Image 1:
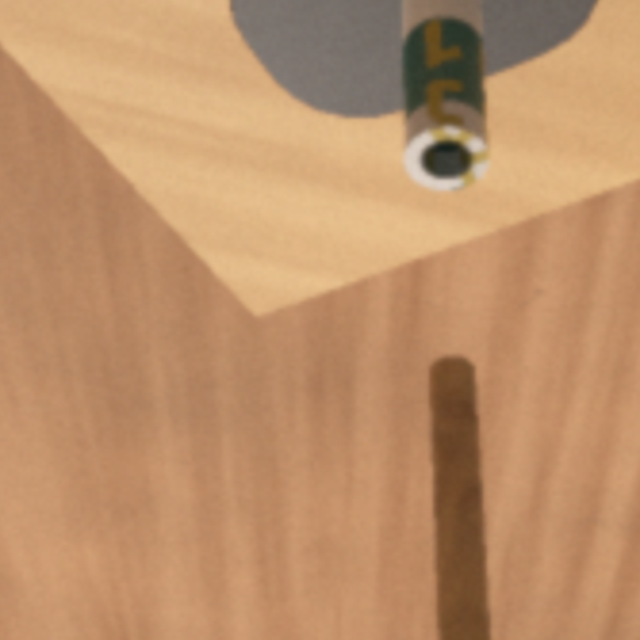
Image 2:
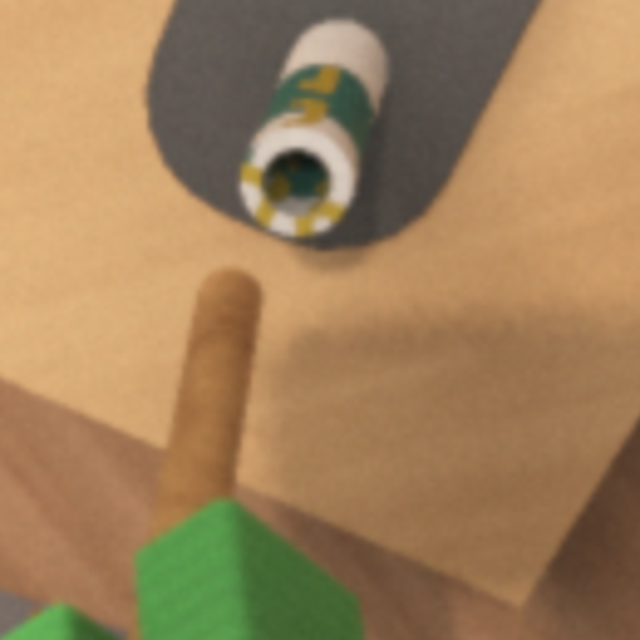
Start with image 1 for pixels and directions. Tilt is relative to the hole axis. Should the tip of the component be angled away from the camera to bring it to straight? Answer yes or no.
no
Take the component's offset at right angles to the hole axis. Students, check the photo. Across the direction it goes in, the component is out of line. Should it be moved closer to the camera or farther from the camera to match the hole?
Closer
